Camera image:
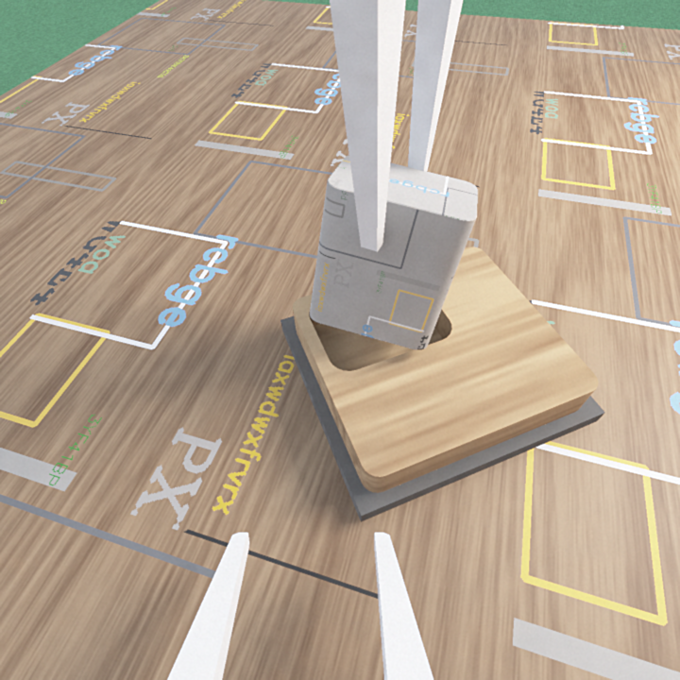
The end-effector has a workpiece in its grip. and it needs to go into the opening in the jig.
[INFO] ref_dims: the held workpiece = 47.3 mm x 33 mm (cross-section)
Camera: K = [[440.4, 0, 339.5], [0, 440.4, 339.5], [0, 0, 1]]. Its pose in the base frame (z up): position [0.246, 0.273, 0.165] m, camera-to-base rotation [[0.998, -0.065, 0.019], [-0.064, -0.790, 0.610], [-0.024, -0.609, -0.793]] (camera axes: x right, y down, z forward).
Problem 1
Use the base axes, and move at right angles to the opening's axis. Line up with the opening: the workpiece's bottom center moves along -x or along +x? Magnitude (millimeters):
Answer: 2.7 mm +x

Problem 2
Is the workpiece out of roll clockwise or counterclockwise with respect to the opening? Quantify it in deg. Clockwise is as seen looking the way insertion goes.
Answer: 37° clockwise

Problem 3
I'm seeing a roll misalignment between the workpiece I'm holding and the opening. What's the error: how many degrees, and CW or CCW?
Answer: 37° CW

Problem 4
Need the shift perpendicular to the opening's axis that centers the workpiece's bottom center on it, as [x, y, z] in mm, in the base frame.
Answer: [2.7, 0.8, 0.0]

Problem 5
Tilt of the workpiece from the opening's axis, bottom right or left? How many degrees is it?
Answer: 9° left

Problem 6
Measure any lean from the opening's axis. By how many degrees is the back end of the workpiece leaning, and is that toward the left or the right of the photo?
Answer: 9°, toward the right.

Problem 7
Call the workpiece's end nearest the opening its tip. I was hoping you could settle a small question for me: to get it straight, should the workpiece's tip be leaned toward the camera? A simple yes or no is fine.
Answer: No

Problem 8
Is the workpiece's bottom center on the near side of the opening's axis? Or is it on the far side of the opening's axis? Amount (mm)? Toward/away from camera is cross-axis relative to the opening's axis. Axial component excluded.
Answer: 1.3 mm to the near side

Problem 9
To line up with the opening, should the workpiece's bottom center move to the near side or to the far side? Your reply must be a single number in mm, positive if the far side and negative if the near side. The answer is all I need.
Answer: 1.3

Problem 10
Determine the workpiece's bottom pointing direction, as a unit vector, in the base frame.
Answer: [-0.18, -0.18, -0.97]

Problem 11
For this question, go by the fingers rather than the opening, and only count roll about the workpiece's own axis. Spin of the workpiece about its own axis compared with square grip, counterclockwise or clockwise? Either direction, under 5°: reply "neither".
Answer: counterclockwise

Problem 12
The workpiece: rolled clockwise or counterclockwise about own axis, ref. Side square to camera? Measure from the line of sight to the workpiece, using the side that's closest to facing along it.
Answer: clockwise
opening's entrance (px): (379, 319)
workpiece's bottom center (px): (373, 311)
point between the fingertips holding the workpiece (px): (395, 213)
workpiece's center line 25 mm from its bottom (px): (387, 258)
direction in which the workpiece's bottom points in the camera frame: [-0.15, 0.74, 0.66]
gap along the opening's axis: 6.1 mm
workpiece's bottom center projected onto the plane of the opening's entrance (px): (373, 321)
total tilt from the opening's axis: 15°
